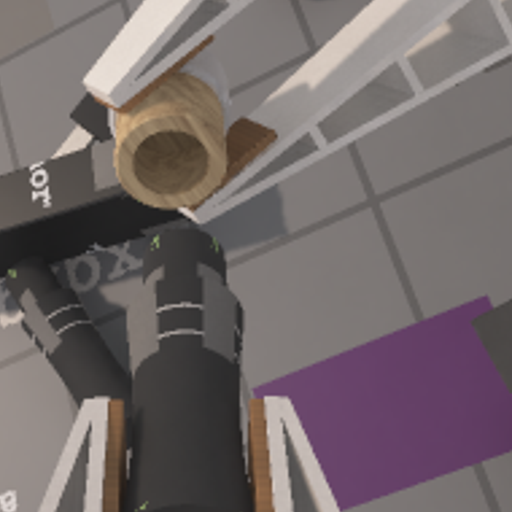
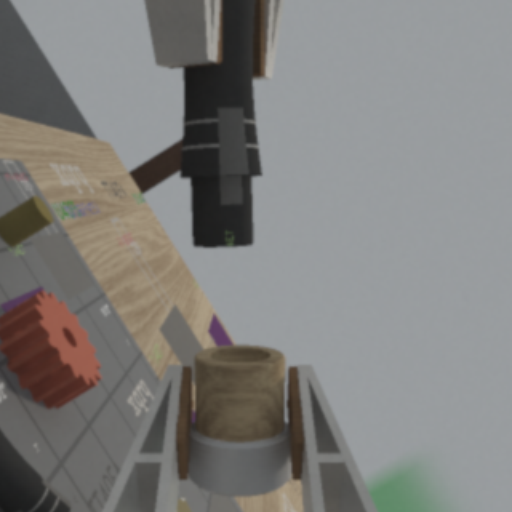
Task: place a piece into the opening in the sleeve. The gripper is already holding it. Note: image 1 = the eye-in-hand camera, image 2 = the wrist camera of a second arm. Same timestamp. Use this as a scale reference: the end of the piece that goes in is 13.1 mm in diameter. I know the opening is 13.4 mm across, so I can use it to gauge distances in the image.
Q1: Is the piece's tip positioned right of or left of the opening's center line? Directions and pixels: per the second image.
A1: left
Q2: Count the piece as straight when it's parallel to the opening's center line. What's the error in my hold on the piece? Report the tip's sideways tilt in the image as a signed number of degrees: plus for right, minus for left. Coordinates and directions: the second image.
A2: 2°
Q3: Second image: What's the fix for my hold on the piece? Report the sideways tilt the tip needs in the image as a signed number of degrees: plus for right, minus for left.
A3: -2°
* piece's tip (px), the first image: (184, 258)
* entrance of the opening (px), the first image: (170, 163)
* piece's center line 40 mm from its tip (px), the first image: (187, 447)
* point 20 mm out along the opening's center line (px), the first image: (172, 229)
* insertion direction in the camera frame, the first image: [0.03, -0.56, 0.83]
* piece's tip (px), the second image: (223, 245)
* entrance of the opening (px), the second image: (239, 354)
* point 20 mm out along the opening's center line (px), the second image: (239, 263)
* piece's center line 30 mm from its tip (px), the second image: (219, 104)
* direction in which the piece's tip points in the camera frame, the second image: [0.03, 1.00, 0.05]
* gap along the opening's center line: 23.7 mm
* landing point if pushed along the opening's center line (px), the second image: (223, 354)
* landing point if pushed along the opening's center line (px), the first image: (180, 178)
